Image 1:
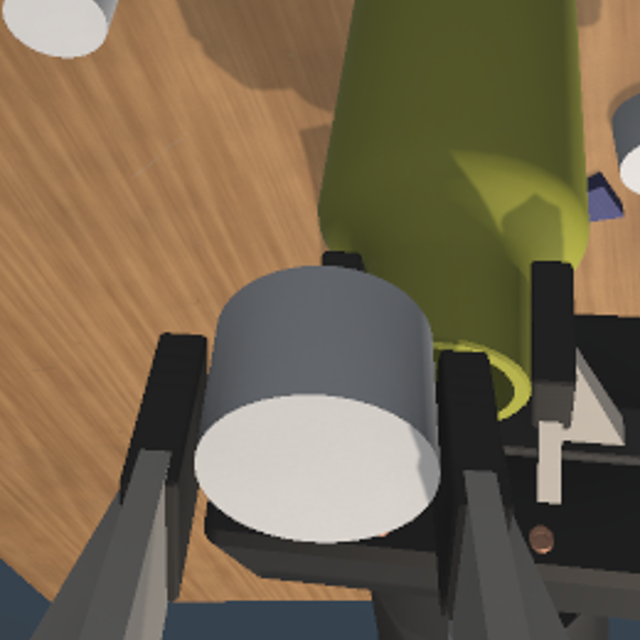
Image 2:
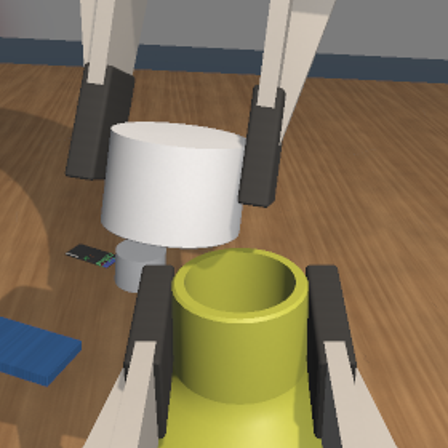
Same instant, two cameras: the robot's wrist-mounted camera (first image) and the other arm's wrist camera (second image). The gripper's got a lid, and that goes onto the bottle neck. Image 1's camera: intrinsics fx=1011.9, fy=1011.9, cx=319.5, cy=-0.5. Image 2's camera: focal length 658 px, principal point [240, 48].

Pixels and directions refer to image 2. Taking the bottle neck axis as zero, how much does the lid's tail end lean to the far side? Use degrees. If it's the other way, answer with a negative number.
9
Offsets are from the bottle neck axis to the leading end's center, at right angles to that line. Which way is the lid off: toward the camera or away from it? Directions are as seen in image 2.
Away from the camera, 20 mm.
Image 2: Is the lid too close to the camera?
No.
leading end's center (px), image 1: [323, 340]
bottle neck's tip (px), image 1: [441, 386]
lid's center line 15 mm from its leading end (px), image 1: [319, 425]
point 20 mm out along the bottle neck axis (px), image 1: [433, 509]
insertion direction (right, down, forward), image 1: [0.14, -0.67, 0.73]
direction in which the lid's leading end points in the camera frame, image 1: [0.05, -0.53, 0.85]
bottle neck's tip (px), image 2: [239, 279]
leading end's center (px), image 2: [170, 224]
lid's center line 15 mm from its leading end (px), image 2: [177, 164]
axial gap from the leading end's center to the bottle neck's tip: 4 mm
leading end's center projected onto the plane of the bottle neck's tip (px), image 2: [170, 238]
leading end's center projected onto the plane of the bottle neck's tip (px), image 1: [327, 319]
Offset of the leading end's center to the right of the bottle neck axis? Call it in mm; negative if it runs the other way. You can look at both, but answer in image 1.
-20
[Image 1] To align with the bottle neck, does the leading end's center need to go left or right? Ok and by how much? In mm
20 mm right
